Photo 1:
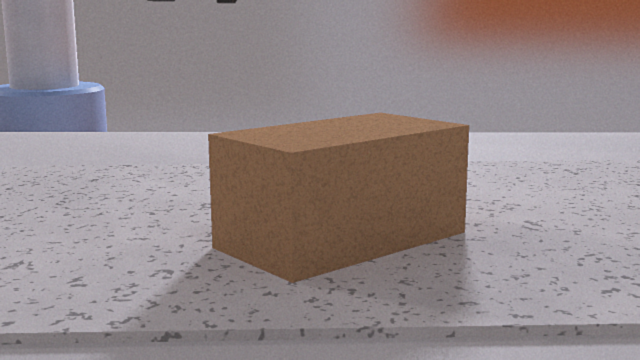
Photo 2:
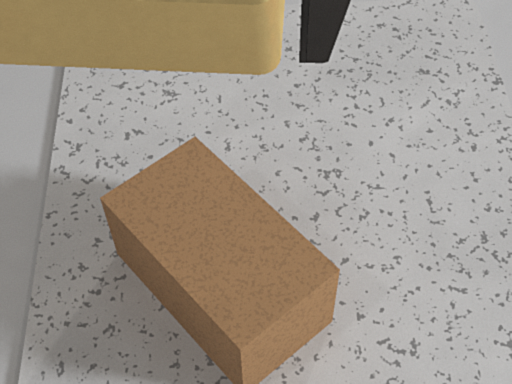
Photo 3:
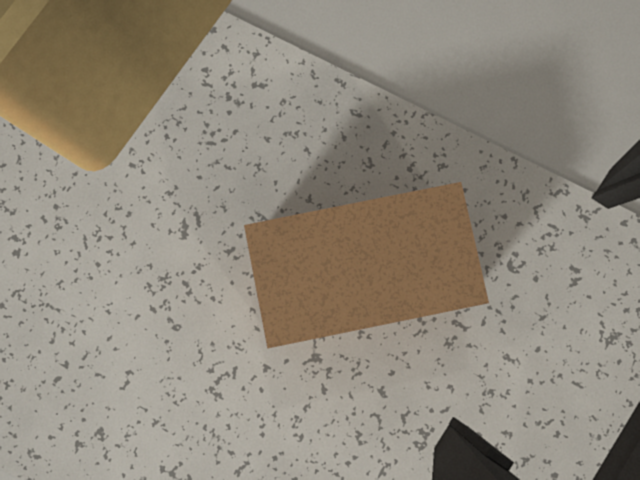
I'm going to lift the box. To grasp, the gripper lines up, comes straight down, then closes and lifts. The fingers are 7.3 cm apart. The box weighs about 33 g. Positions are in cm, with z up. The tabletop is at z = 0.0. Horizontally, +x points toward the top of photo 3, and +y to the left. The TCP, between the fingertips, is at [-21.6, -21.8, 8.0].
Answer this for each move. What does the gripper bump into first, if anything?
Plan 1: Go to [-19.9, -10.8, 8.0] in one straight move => Nothing
